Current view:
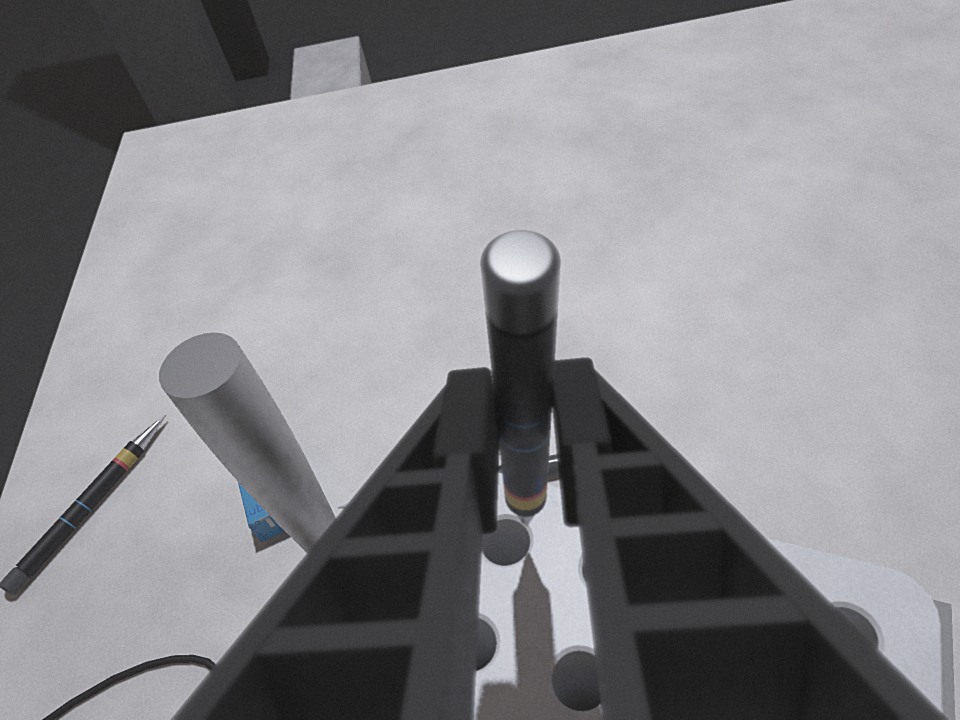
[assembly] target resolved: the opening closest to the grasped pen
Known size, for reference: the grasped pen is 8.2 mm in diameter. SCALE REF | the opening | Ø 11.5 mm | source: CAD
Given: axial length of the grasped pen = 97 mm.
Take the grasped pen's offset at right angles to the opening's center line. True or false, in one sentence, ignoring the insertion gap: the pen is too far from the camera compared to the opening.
False, it is not too far from the camera.

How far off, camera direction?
1 mm too close to the camera.

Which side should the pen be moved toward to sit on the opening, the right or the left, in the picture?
left

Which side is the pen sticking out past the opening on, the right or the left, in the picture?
right

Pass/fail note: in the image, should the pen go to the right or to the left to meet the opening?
To the left

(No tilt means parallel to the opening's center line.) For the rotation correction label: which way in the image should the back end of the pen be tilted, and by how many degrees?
Left, 2°

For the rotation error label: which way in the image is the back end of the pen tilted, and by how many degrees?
Right, 2°

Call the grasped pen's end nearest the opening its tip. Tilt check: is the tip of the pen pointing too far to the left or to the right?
left

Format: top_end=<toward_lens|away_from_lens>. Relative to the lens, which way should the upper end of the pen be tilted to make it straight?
top_end=away_from_lens

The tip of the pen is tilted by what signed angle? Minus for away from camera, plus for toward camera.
-11°

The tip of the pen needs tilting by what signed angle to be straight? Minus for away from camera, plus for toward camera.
+11°
